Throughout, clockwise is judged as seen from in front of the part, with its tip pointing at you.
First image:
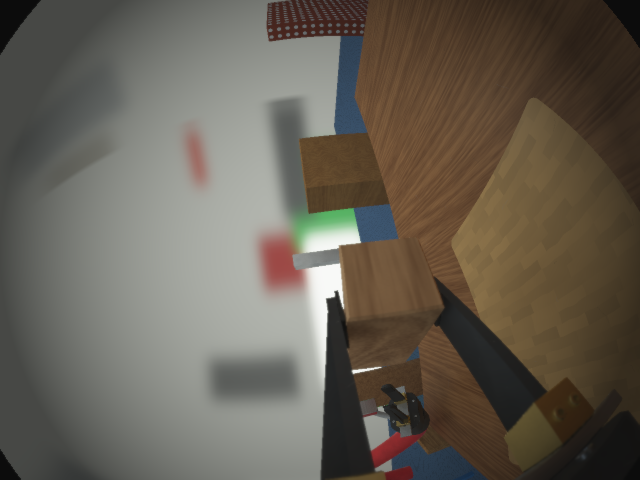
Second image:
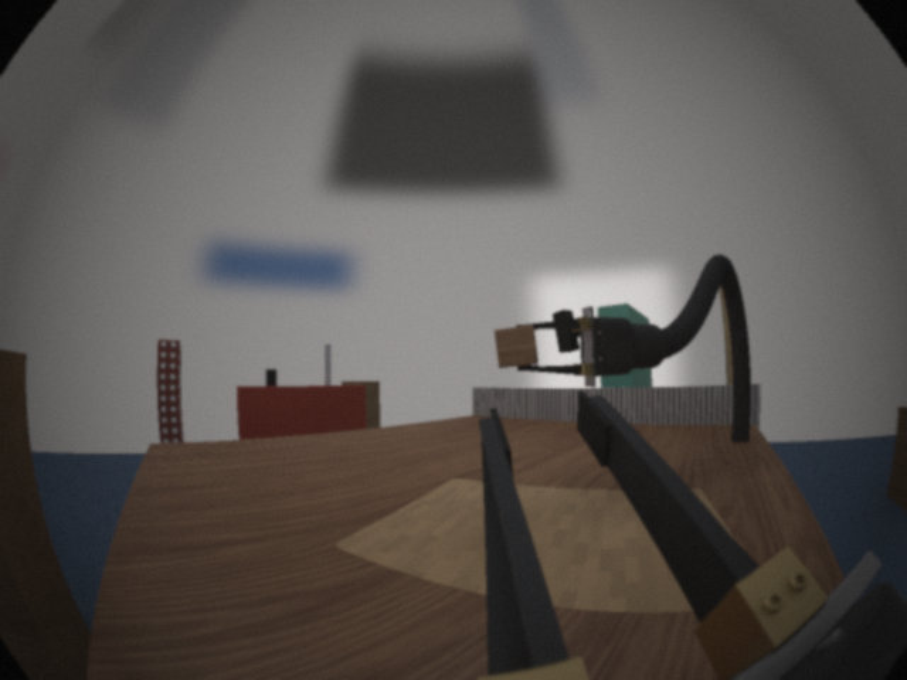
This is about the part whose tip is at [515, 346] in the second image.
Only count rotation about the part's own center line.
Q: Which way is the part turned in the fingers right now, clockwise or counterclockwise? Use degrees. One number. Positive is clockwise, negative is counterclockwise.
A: -6
